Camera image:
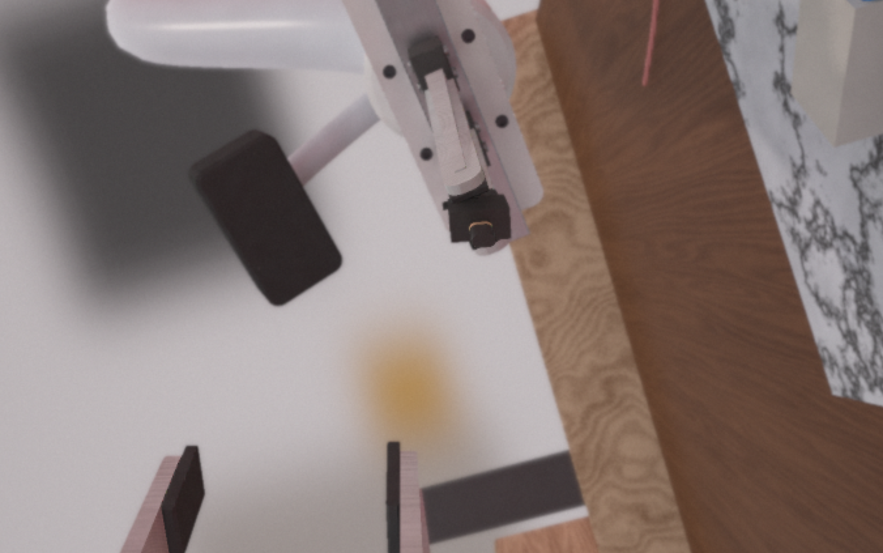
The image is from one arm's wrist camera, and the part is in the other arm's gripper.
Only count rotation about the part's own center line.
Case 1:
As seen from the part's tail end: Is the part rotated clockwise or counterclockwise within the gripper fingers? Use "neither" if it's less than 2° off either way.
counterclockwise
